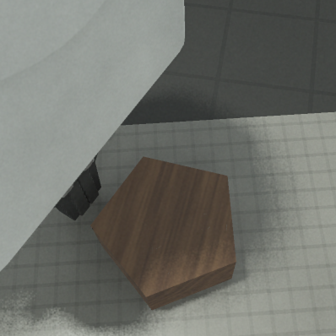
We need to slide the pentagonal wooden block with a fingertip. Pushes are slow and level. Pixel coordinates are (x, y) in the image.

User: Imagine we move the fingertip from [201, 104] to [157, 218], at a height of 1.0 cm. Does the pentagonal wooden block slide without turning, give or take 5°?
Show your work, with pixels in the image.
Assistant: In the image, it goes mostly down.
The center of mass is at [170, 231].
The push's line passes left of the center of mass.
Pushing down, left of the center of mass, turns it counterclockwise.
Answer: No.
